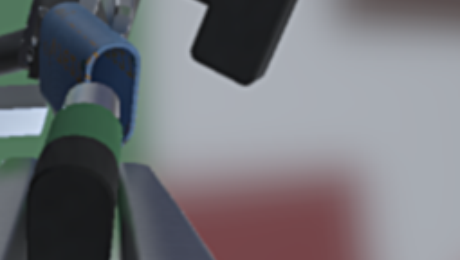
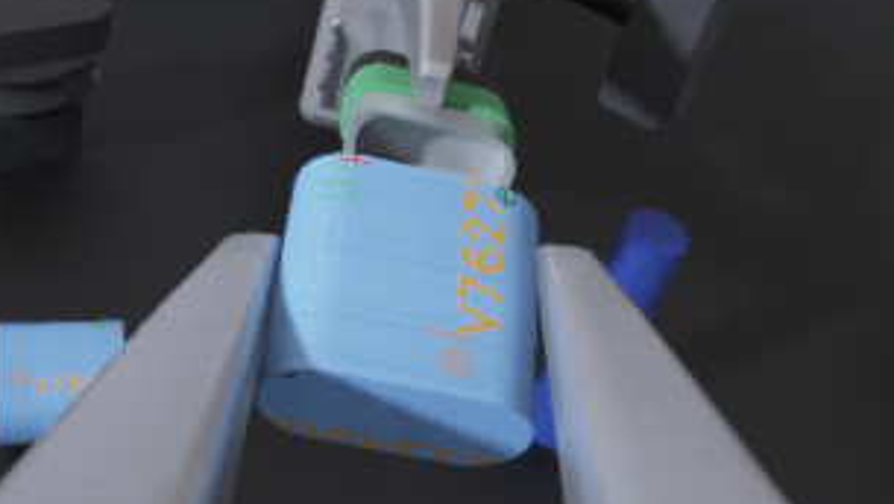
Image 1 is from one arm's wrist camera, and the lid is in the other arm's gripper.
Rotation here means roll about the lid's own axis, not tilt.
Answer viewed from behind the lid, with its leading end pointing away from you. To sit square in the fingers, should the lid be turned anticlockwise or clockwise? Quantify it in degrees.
anticlockwise, 13°
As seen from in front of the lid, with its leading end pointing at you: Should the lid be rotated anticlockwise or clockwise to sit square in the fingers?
clockwise
